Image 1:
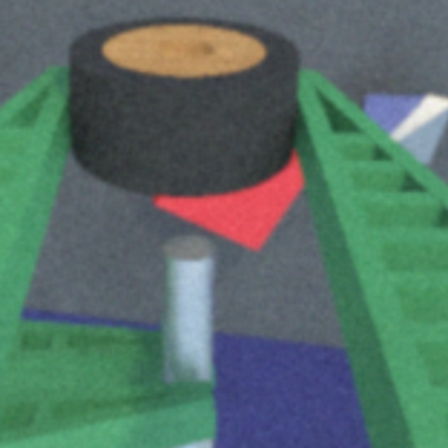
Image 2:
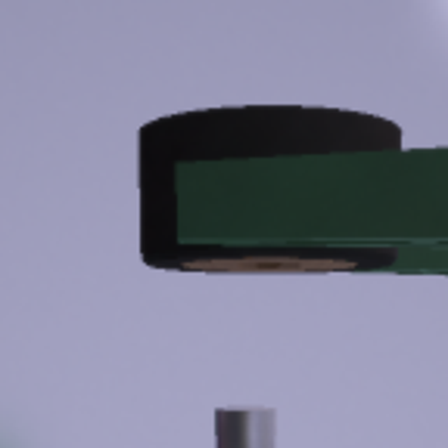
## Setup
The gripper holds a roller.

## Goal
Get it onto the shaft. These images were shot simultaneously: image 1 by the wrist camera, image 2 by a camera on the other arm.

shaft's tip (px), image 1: [189, 248]
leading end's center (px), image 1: [182, 149]
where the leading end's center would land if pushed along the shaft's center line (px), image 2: [268, 409]
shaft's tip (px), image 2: [245, 408]
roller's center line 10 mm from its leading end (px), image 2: [269, 191]
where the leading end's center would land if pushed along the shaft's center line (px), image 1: [180, 257]
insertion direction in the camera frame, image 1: [-0.02, 0.94, 0.34]
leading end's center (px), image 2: [268, 265]

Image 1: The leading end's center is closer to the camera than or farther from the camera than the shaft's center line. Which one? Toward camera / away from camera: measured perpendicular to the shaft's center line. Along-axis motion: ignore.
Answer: closer

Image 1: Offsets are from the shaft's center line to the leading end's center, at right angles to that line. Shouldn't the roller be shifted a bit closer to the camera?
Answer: No
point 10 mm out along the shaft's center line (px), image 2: [245, 339]
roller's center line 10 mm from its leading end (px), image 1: [183, 91]
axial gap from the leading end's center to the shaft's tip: 20 mm
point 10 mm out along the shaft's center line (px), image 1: [190, 196]
